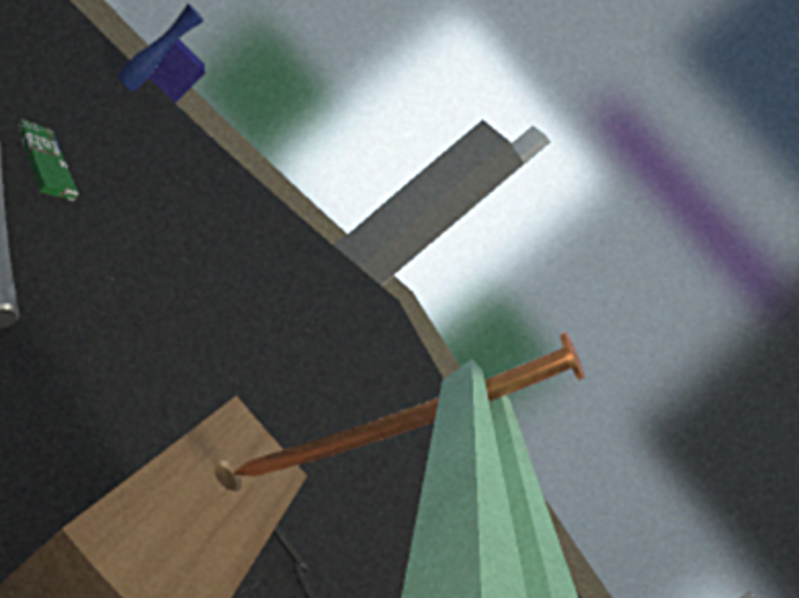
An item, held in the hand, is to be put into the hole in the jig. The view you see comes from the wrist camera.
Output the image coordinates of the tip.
[233, 473]
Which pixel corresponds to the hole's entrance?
[227, 475]
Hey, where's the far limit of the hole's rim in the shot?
[234, 470]
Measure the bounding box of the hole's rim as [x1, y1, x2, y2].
[216, 463, 238, 487]
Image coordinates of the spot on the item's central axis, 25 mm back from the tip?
[317, 449]
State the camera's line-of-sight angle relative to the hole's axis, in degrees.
53.5°
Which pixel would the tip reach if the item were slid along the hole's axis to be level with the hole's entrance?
[230, 476]
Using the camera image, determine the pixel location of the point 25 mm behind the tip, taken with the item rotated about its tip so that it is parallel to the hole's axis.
[307, 416]
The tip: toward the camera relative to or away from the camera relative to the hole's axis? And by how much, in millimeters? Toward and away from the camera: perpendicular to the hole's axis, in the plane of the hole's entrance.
Away, 1 mm
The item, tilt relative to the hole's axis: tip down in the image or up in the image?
Up
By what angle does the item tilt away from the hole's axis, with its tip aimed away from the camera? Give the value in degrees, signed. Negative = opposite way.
9.6
